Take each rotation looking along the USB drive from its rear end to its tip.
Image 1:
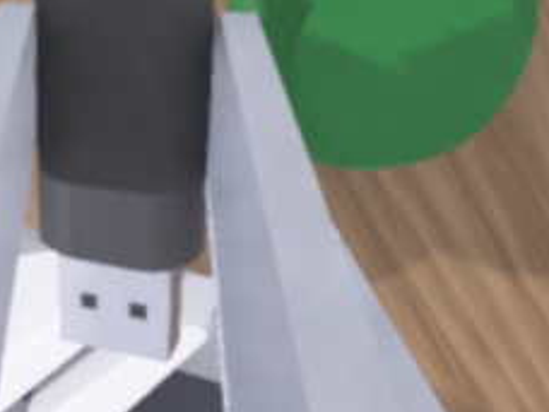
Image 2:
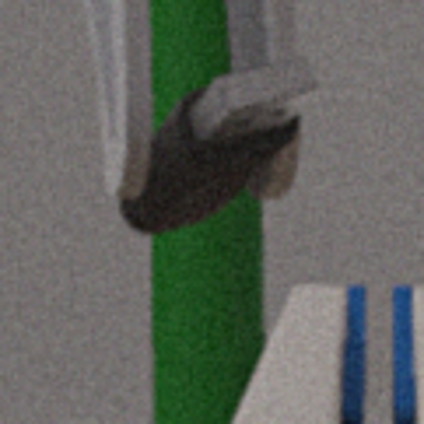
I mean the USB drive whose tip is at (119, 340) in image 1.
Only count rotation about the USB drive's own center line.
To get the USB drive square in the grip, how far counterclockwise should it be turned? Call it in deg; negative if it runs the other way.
18
